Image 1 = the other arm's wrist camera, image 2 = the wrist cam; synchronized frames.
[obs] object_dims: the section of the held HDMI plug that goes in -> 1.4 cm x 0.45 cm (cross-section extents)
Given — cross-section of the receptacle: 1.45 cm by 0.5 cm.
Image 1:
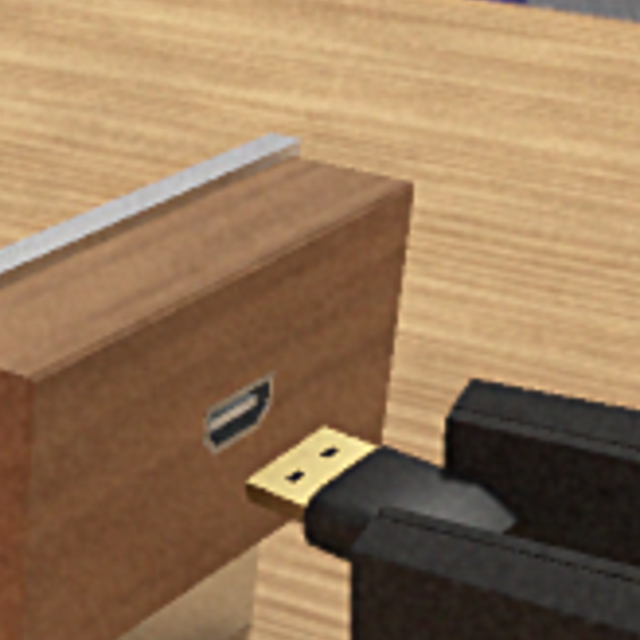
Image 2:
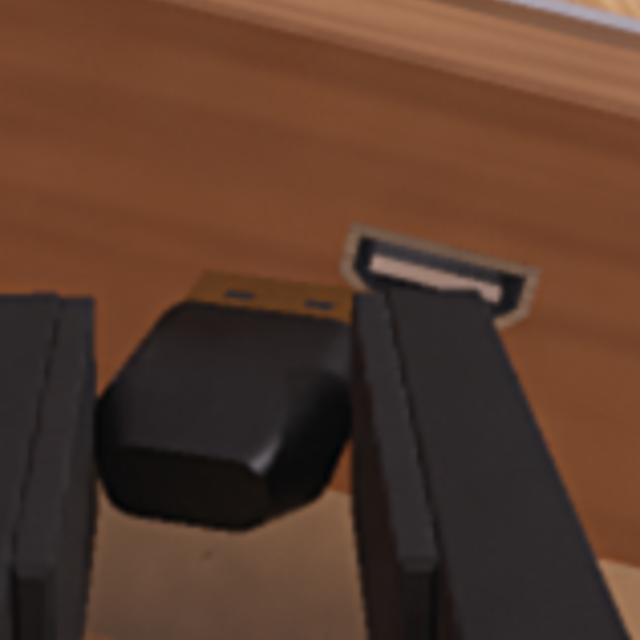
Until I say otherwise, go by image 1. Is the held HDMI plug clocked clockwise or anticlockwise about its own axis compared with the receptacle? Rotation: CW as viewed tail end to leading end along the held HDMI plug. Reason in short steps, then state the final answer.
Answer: Across its leading end, its midline runs from (283, 452) to (285, 485)
Matched to the receptacle, that would run from (286, 451) to (282, 486)
So it's rolled about 12° anticlockwise
Answer: Anticlockwise
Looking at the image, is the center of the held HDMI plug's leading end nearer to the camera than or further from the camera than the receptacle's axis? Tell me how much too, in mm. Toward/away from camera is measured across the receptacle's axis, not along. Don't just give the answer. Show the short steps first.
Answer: Image 1: leading end at (284, 469), receptacle at (238, 415)
Image 2: leading end at (291, 306), receptacle at (435, 282)
Let g be the gap along the axis, d the offset away from image 1's camera, and s the offset downward in image 1
s ≈ 4.6 mm
In image 1 it looks 7.0 mm out along the axis: 0.9 g + 0.44 d = 7.0
In image 2 it looks -11.3 mm across the axis (right is positive): 0.73 d - 0.68 s = -11.3
Solving: g = 13.3 mm, d = -11.2 mm
Answer: Nearer, 11.2 mm
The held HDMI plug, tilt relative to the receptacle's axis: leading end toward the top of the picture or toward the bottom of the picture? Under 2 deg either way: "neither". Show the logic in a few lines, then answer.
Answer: Leading end at (284, 469)
10 mm back along its center line: (352, 497)
If it were straight, that would be at (361, 492)
The difference has a component of 7.0 px toward the bottom of the picture
At about 8.83 px/mm, that's 7.0 / 8.83 = 0.8 mm
Its tail end leans asin(0.8 / 10) = 5° that way, so its leading end points toward the top of the picture
Answer: Up
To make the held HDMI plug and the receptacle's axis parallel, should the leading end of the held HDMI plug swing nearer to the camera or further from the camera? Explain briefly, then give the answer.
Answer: If it were straight, the held HDMI plug would be seen about 65° from end-on
It's seen about 57° from end-on
Its tail end leans 65 - 57 = 8° nearer to the camera, so its leading end points further from the camera
Answer: Nearer
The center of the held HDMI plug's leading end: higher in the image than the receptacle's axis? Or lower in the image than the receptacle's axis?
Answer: Lower
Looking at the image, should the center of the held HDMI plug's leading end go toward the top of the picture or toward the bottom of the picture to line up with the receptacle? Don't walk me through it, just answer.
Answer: Up
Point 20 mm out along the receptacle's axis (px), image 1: (384, 457)
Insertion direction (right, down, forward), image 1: [-0.79, -0.31, 0.52]
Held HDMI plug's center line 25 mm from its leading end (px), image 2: (203, 455)
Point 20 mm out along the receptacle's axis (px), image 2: (441, 394)
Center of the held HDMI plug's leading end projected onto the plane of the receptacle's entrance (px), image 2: (300, 240)
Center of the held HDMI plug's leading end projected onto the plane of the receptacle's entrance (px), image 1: (187, 440)
